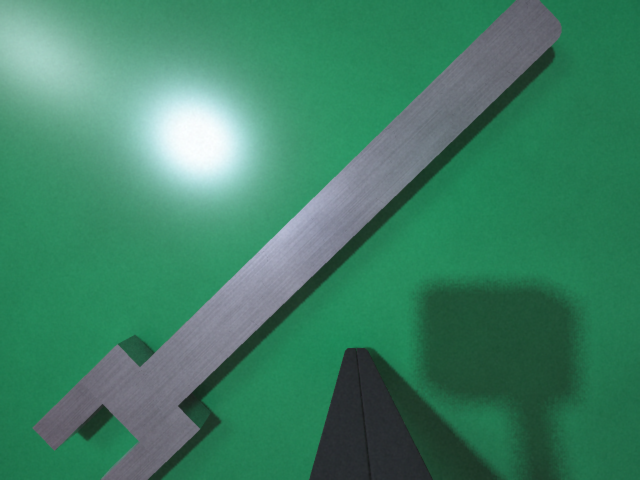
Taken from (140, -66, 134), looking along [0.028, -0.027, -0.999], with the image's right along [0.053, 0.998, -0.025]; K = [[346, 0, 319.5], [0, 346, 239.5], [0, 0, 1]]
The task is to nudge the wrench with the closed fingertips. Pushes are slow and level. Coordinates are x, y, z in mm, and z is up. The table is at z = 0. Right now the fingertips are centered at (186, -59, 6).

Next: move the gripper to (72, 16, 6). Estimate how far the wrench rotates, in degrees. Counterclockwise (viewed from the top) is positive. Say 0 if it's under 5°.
0
